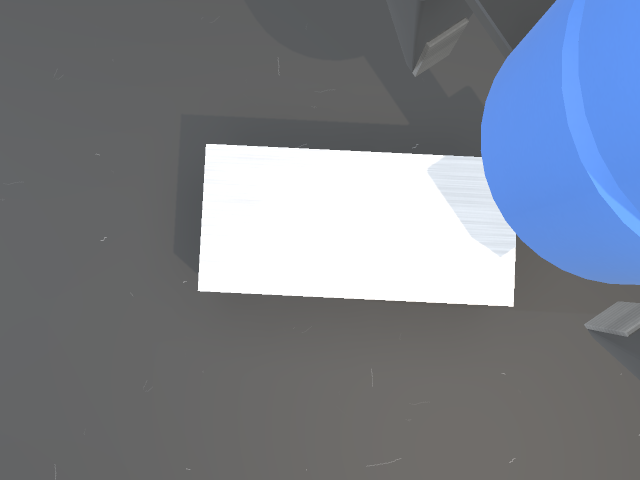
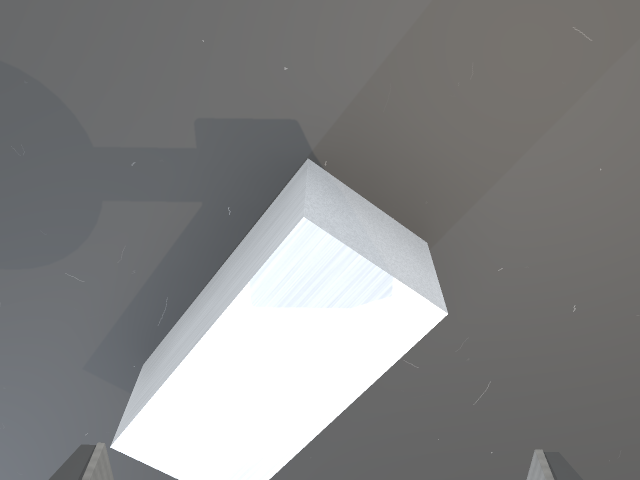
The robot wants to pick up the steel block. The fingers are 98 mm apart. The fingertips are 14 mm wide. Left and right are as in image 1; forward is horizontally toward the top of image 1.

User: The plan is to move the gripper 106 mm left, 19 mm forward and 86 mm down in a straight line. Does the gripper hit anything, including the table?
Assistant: Yes
